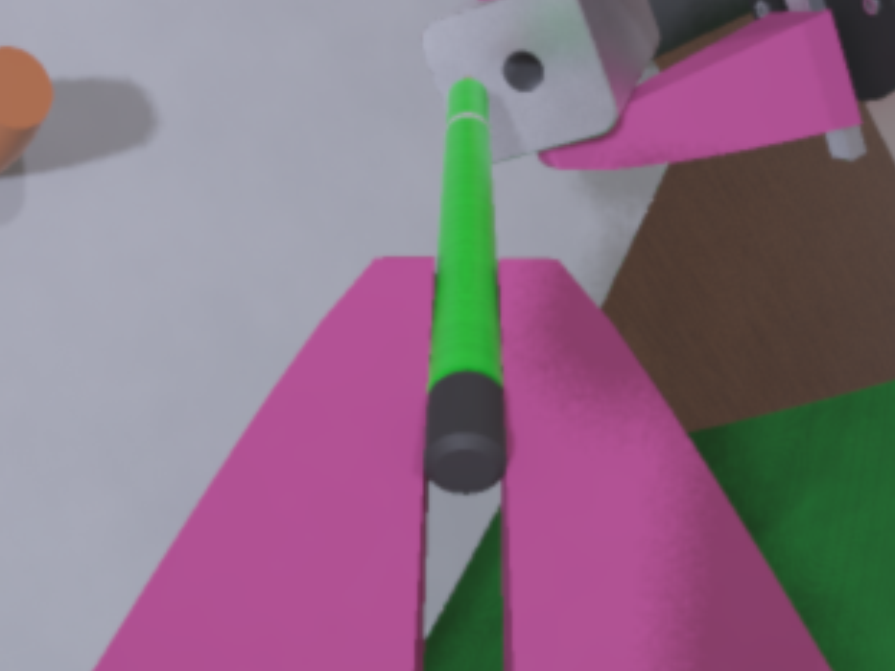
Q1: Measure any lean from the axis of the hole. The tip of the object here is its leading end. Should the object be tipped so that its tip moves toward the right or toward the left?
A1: Its tip should move toward the right.

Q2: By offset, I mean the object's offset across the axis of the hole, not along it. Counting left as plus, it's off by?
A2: 9.6 mm

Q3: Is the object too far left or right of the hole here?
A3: left

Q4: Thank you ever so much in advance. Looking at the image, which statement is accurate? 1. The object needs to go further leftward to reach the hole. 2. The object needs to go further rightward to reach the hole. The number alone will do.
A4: 2
